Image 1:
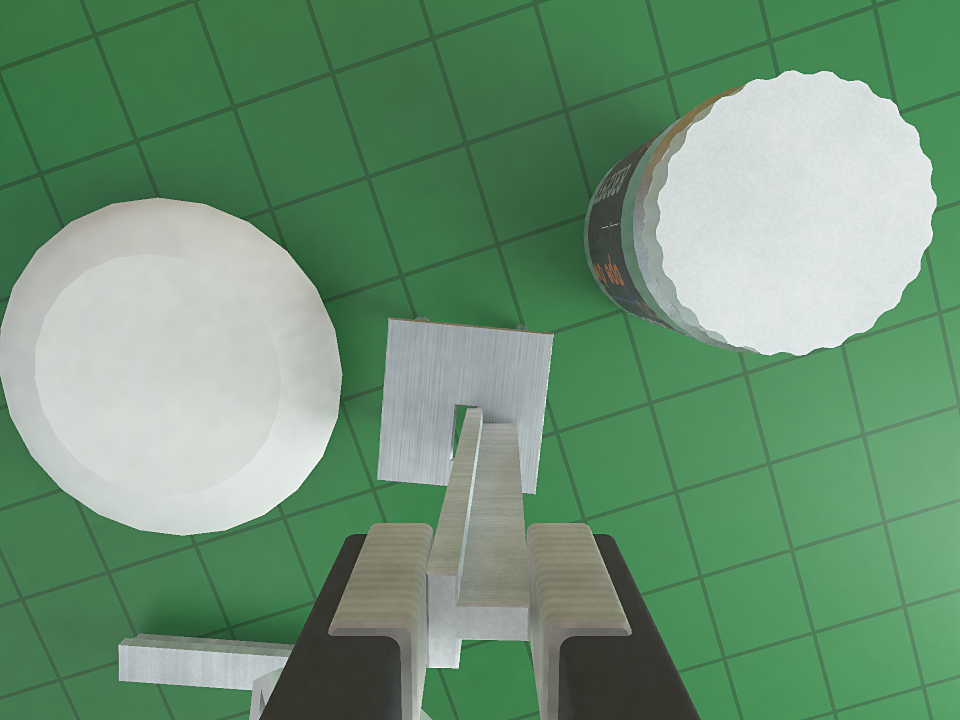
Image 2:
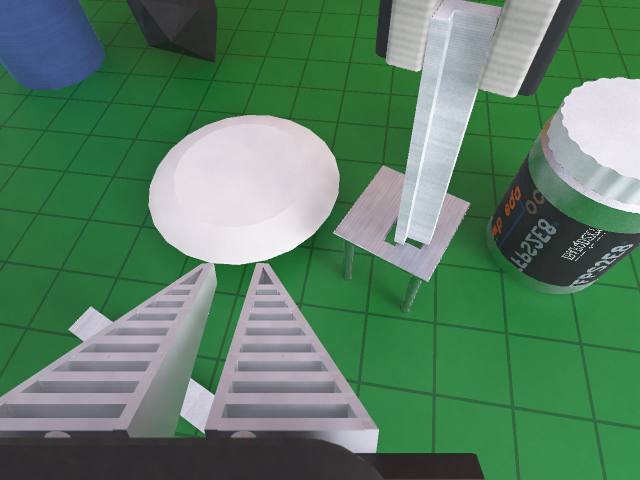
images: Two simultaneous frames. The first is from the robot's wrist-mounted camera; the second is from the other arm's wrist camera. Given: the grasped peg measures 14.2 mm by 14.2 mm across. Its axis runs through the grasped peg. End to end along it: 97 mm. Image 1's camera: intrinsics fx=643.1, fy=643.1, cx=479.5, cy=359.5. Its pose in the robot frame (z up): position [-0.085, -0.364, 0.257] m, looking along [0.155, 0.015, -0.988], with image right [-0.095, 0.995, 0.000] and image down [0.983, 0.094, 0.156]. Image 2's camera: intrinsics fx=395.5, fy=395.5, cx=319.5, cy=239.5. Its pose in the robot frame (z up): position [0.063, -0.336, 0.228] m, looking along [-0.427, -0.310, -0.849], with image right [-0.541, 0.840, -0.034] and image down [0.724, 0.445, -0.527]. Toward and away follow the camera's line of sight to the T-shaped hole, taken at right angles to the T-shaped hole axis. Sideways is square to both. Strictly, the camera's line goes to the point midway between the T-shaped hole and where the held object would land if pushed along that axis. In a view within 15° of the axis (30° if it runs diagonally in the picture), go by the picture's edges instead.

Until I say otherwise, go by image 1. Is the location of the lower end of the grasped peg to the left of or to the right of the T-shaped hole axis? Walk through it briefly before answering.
Tip at (492, 432), T-shaped hole at (481, 435)
Gap along the axis ≈ 0.4 mm
Pushed straight in, it lands at (492, 432)
Its miss has a component of 10.9 px to the right
Scale that way ≈ 3.5 px/mm
Offset = 10.9 / 3.5 = 3.1 mm
=> Right
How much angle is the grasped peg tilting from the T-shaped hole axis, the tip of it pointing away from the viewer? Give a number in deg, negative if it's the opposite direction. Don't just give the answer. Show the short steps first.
Tip at (492, 432)
50 mm back along its center line: (487, 496)
If it were straight, that would be at (496, 496)
The difference has a component of 0.7 px toward the viewer
At about 4.58 px/mm, that's 0.7 / 4.58 = 0.2 mm
Its tail end leans asin(0.2 / 50) = 0° that way
=> 0
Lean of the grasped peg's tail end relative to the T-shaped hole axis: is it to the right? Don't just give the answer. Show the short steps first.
Tip at (492, 432)
50 mm back along its center line: (487, 496)
If it were straight, that would be at (496, 496)
The difference has a component of 9.1 px to the left
At about 4.79 px/mm, that's 9.1 / 4.79 = 1.9 mm
Its tail end leans asin(1.9 / 50) = 2° that way, so its tip points to the right
=> No
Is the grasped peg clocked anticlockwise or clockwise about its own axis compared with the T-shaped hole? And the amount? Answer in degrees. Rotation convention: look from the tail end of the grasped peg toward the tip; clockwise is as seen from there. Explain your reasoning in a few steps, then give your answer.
Across its tip, its midline runs from (467, 432) to (516, 432)
Matched to the T-shaped hole, that would run from (467, 429) to (516, 435)
So it's rolled about 5° anticlockwise
=> 5° anticlockwise
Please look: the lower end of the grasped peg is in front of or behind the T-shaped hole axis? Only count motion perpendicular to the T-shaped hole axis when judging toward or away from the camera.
In front
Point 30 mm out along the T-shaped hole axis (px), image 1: (481, 469)
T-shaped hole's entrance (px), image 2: (407, 234)
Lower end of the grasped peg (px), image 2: (415, 235)
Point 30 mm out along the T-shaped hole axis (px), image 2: (419, 192)
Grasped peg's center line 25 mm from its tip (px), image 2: (423, 199)
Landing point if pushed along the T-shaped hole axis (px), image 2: (414, 235)
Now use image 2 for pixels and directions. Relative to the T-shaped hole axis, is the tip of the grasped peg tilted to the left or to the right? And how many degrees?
2° right
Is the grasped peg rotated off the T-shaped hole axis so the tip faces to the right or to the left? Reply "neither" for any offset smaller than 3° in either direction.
neither
